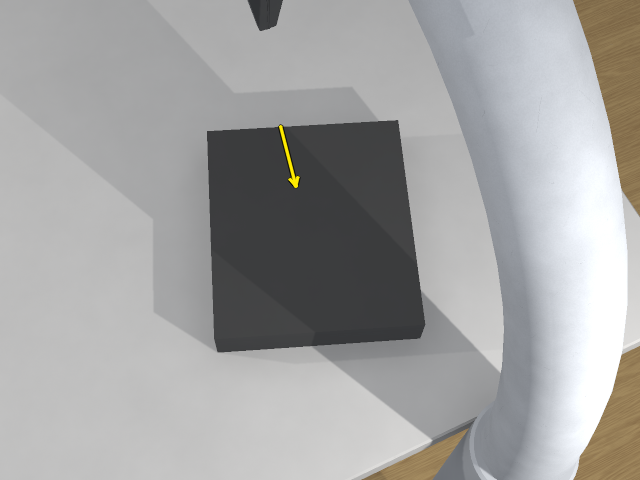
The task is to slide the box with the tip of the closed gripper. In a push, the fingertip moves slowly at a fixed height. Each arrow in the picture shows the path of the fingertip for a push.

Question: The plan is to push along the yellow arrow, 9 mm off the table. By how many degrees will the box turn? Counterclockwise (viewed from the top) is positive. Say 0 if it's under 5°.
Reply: 0

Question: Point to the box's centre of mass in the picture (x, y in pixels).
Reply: [311, 232]
